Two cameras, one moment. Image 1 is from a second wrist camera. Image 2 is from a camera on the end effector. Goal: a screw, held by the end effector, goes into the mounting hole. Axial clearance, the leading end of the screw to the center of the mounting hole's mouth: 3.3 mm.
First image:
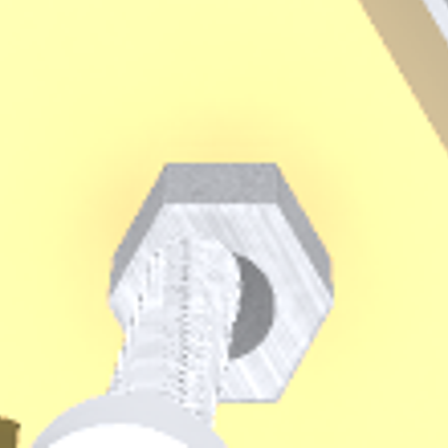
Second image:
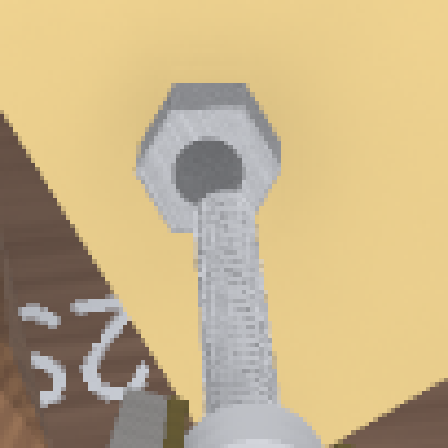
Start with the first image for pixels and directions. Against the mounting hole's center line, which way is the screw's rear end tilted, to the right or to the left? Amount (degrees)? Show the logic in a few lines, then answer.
Tip at x=194, y=279
20 mm back along its center line: x=163, y=395
If it were straight, that would be at x=188, y=434
The difference has a component of 26.0 px to the left
At about 18.68 px/mm, that's 26.0 / 18.68 = 1.4 mm
Its rear end leans asin(1.4 / 20) = 4° that way, so its tip points to the right
Answer: Left, 4°
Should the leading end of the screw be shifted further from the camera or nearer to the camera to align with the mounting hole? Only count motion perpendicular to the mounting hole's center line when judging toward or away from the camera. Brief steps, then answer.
The first image: tip at x=194, y=279, mounting hole at x=220, y=306
The second image: tip at x=223, y=217, mounting hole at x=208, y=172
Let g be the gap along the axis, d the offset away from the first image's camera, and s the offset to the right in the first image
s ≈ -1.7 mm
In the first image it looks -1.5 mm out along the axis: 0.39 g + 0.92 d + 0.01 s = -1.5
In the second image it looks 3.9 mm out along the axis: 0.38 g - 0.92 d + 0.03 s = 3.9
Solving: g = 3.2 mm, d = -3.0 mm
Answer: Further
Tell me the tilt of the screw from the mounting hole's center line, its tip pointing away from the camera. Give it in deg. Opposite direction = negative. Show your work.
If it were straight, the screw would be seen about 22° from end-on
It's seen about 17° from end-on
Its rear end leans 22 - 17 = 5° nearer to the camera, so its tip points further from the camera
Answer: 5
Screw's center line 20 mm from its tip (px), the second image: x=236, y=341
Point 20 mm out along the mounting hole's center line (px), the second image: x=202, y=266
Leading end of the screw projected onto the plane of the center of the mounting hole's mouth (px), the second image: x=224, y=202
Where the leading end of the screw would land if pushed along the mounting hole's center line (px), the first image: x=195, y=258
